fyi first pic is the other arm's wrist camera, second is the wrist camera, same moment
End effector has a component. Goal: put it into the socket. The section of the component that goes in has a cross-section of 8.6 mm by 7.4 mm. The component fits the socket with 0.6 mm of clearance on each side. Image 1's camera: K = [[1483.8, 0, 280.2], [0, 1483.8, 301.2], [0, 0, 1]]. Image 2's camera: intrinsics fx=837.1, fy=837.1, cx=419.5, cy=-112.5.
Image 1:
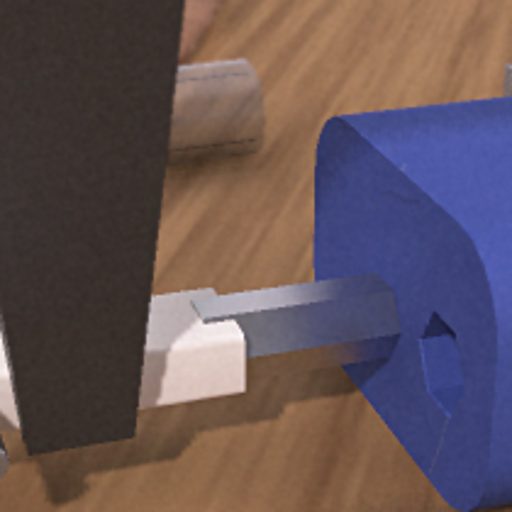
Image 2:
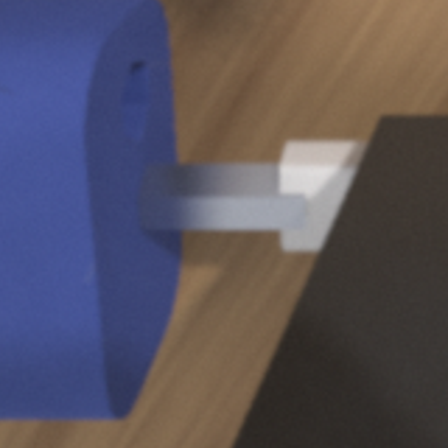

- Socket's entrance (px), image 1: x=440, y=363
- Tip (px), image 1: x=385, y=314
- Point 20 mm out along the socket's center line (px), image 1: x=234, y=398
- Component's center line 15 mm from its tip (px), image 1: x=242, y=336
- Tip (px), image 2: x=148, y=195
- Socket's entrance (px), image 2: x=136, y=100
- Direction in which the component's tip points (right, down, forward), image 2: [-1.00, 0.00, 0.00]
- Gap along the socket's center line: 0.1 mm
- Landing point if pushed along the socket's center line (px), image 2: x=147, y=195
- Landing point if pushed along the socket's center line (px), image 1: x=386, y=314

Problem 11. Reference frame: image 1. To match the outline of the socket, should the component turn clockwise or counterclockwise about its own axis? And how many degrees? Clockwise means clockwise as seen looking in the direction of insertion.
0.0 degrees

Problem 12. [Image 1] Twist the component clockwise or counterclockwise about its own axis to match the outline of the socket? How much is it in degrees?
0.0 degrees

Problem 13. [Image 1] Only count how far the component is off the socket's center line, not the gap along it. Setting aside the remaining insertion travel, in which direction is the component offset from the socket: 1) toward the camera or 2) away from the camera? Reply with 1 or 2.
2

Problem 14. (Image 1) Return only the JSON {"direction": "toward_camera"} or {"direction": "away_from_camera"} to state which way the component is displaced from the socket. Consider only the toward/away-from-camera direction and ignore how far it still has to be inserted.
{"direction": "away_from_camera"}

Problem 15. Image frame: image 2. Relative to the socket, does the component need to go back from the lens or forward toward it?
Forward toward the lens, 7.4 mm.

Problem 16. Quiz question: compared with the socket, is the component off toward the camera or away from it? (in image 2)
Away from it
